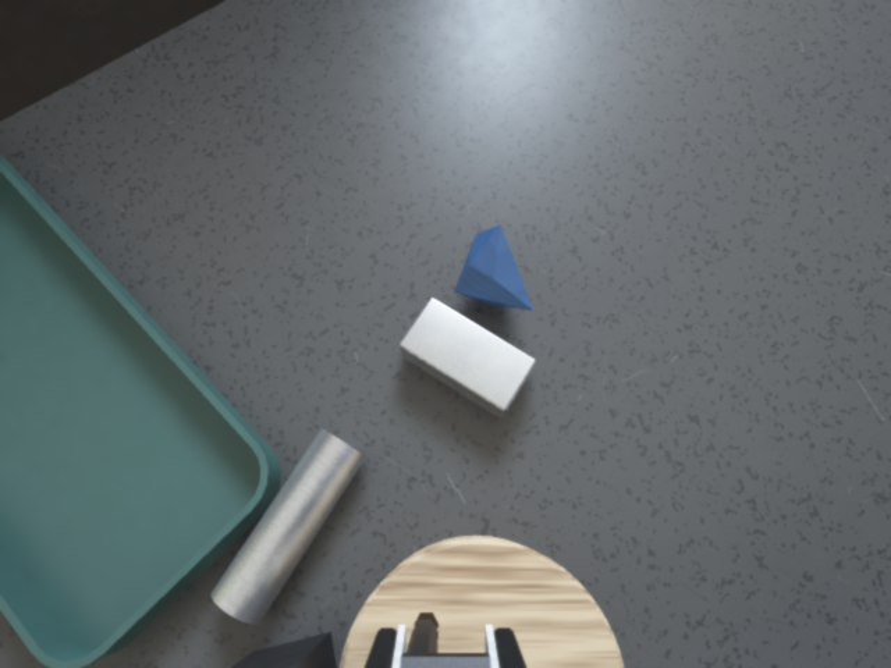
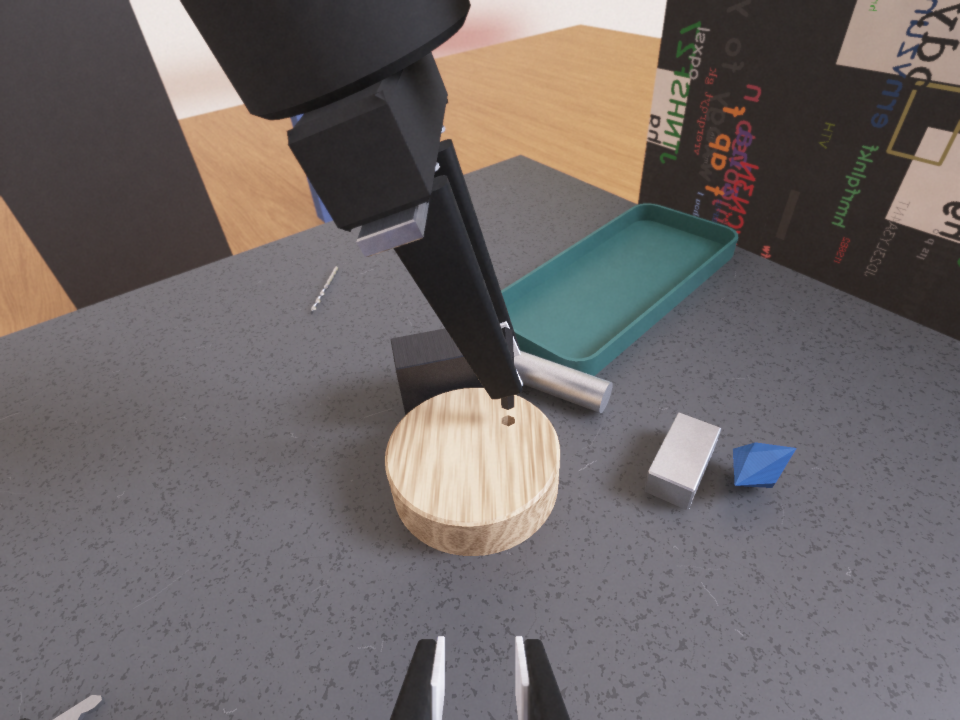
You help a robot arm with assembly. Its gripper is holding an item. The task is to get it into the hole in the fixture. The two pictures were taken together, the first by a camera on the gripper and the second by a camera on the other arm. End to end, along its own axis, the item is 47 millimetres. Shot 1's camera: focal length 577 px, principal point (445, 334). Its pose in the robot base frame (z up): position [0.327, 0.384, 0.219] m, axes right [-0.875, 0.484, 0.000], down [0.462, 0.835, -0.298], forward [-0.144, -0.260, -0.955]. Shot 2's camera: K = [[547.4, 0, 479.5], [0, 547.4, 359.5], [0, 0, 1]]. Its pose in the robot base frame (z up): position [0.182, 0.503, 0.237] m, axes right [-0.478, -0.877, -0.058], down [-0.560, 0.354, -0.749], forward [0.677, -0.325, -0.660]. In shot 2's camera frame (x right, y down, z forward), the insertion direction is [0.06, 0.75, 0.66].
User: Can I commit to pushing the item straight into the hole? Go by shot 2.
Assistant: Yes. It's lined up and straight, so guide it straight in.
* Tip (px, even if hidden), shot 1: (425, 632)
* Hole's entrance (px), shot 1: (426, 625)
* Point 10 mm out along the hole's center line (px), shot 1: (425, 631)
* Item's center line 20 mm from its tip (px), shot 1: (422, 647)
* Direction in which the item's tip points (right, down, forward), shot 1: [0.00, 0.30, 0.95]
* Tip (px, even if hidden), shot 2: (507, 405)
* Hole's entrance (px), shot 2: (508, 420)
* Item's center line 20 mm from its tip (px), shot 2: (506, 376)
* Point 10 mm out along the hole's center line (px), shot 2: (507, 407)
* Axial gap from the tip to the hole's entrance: 11.3 mm
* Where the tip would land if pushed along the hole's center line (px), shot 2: (508, 420)
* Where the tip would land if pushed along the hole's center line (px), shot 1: (426, 624)
